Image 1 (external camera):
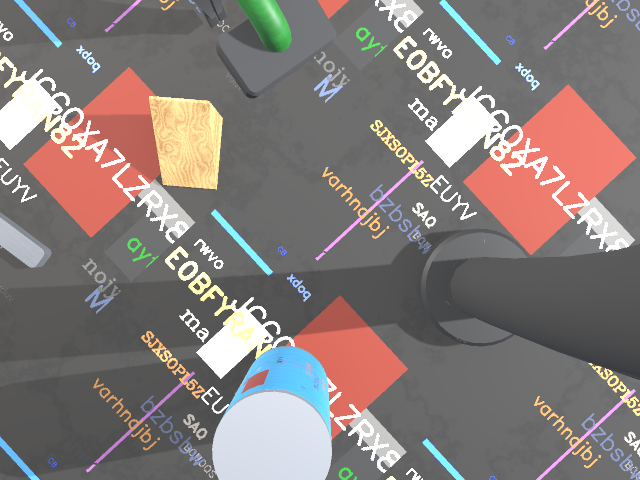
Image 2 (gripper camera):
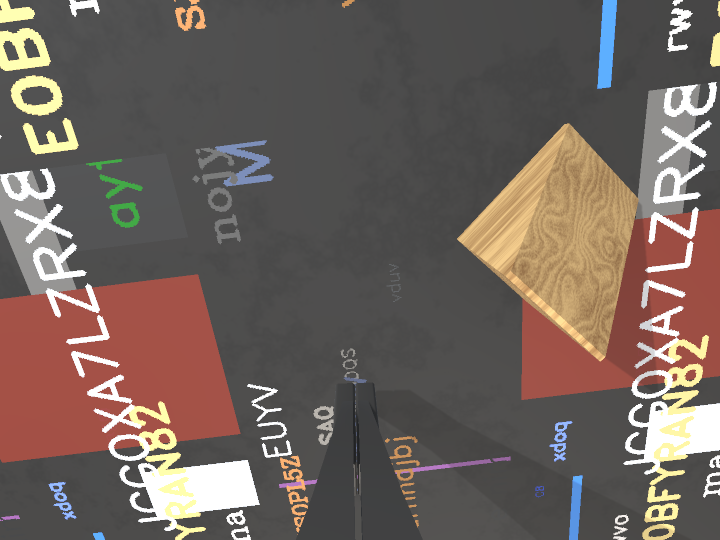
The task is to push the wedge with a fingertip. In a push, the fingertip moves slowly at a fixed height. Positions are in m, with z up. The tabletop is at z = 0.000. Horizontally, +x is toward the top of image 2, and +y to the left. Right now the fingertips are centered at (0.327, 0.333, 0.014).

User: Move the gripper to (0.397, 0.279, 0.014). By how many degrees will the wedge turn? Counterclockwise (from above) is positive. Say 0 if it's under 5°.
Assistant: -36
